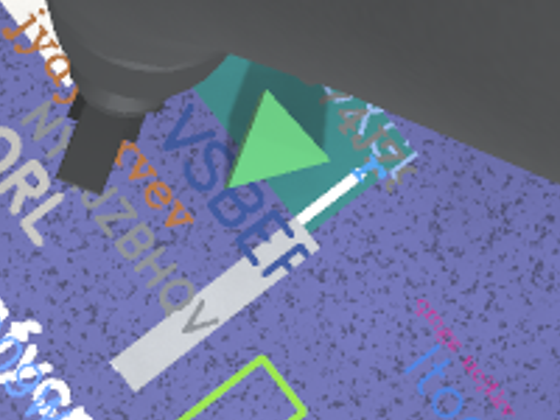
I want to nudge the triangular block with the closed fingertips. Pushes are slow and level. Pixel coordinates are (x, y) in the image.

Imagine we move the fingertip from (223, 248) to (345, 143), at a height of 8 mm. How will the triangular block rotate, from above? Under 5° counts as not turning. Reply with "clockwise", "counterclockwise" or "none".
counterclockwise
